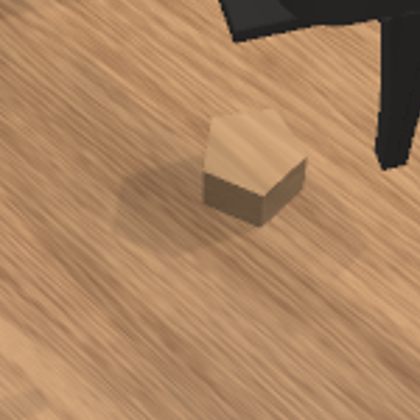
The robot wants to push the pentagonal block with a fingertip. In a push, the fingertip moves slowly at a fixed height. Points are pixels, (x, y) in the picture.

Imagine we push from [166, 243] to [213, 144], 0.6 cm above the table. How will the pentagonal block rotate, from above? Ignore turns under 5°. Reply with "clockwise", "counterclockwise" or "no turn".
clockwise
